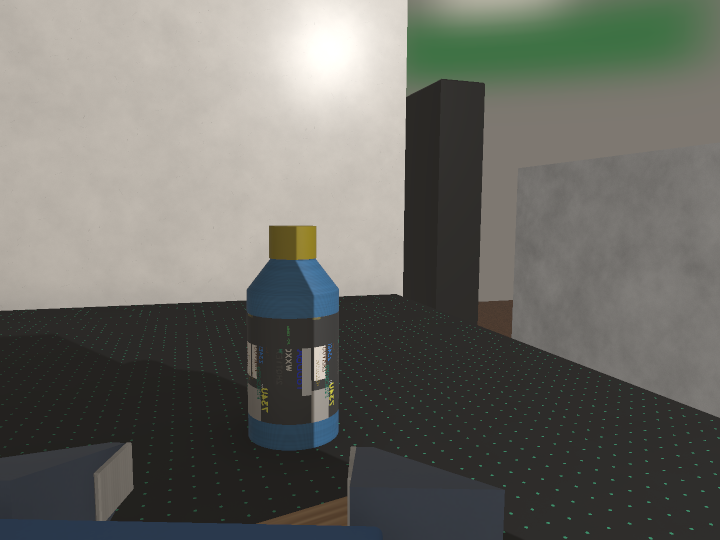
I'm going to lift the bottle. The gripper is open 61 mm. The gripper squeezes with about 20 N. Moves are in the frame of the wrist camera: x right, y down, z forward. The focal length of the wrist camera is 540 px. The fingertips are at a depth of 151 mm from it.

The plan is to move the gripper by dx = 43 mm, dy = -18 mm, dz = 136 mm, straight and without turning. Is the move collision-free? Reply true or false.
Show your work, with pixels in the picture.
Path of the gripper's tip: (241, 467) to (377, 340)
Height above the table: 63 mm to 66 mm
Nothing is in the way.
Answer: true

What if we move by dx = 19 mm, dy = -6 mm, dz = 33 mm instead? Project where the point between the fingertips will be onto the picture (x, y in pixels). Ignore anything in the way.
(319, 414)

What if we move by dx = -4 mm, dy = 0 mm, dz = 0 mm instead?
(228, 467)

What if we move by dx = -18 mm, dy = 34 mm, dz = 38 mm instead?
(212, 526)

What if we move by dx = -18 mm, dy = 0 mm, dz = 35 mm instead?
(210, 430)

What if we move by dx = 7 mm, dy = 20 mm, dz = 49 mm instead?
(288, 472)

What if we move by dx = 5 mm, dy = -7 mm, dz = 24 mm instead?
(274, 418)

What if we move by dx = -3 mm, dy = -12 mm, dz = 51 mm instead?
(262, 384)
